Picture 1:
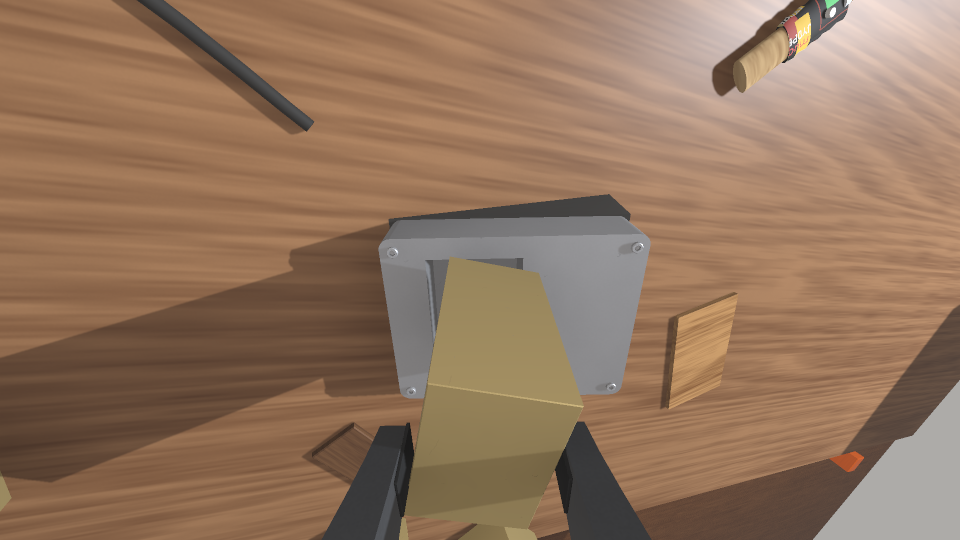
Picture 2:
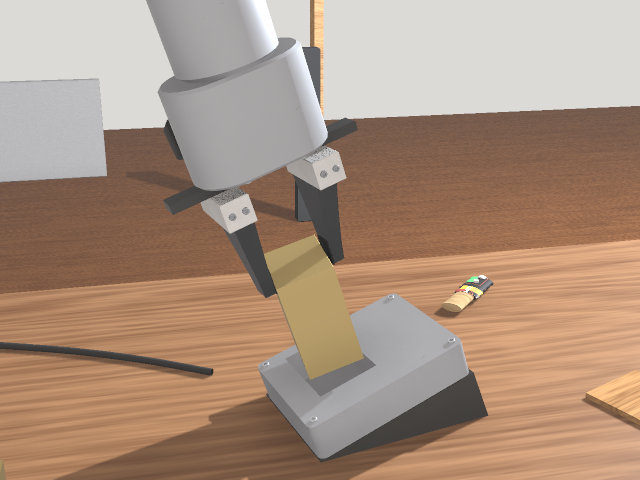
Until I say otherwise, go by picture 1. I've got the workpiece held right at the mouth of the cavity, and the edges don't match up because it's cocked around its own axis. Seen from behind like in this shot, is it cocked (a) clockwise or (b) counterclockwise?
a
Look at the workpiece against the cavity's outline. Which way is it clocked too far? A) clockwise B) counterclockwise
A
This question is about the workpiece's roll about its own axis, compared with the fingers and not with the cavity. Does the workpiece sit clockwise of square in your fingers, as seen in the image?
Yes
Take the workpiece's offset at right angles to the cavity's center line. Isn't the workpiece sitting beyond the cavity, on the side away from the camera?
No
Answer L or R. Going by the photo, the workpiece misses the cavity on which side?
R
